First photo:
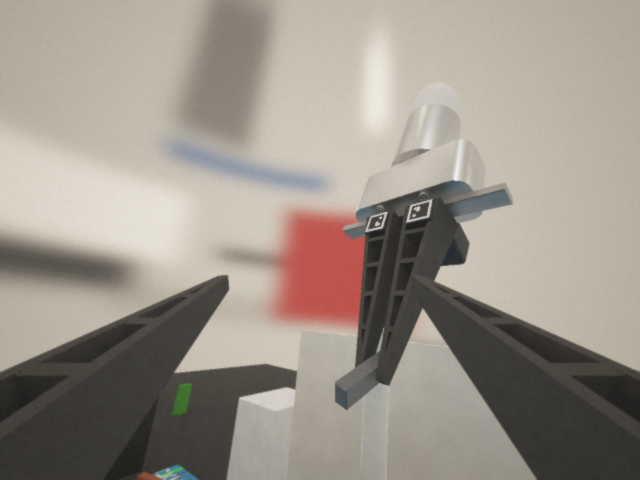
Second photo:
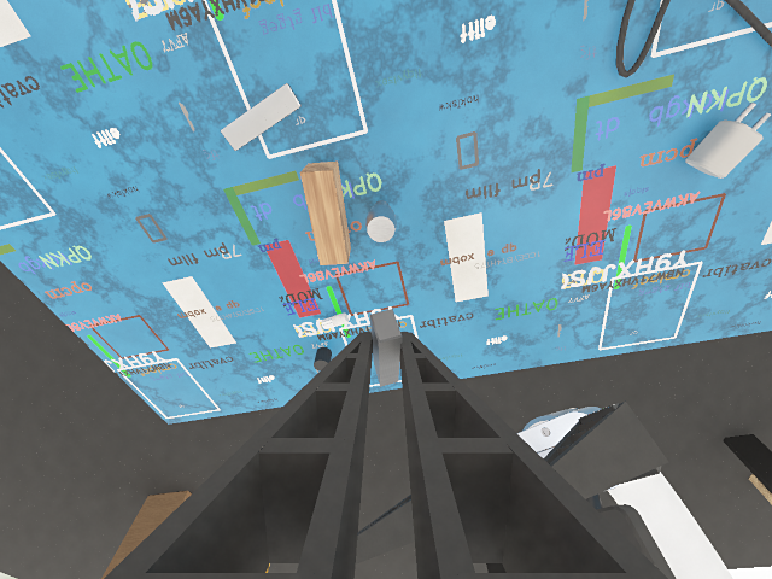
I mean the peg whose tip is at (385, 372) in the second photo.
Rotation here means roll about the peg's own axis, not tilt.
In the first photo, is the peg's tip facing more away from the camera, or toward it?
Toward

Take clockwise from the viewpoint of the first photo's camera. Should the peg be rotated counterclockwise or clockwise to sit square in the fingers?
Counterclockwise

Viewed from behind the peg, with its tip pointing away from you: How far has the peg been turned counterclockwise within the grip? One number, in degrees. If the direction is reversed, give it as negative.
+16

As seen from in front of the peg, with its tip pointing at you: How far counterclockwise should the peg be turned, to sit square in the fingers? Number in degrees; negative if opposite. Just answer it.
+16
